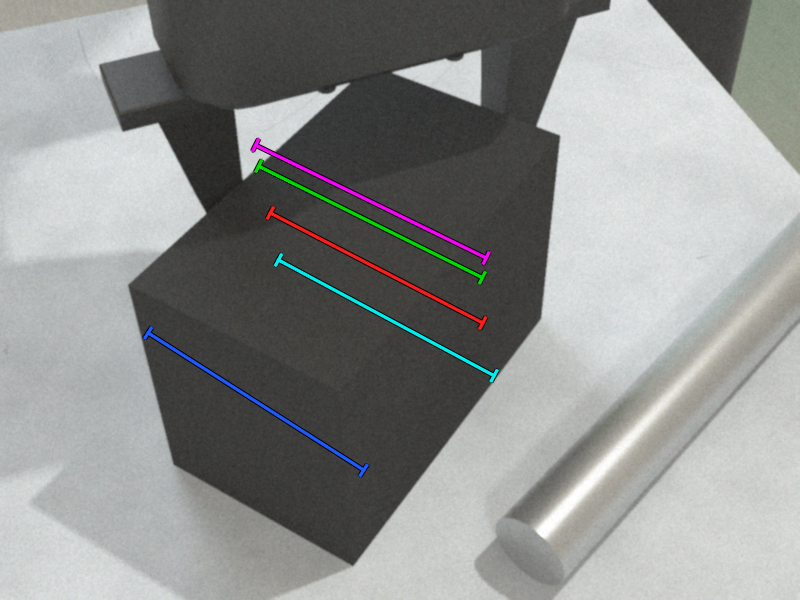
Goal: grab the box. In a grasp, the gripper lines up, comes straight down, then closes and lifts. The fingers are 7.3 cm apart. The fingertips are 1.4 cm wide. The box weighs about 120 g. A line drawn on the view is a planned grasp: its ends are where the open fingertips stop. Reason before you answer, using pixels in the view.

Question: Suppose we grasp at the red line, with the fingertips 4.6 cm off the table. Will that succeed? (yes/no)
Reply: Open fingertips: (270, 213) and (482, 322)
Way in: clear.
The fingers overlap it by 2.7 cm from their tips.
Width at the pads: 6.1 cm
Once gripped, the pads press on it head-on.
Weight: about 120 g
Center of mass: (362, 304), 0.6 cm horizontally from the middle of where it's gripped
The pads can hold that.
Answer: yes
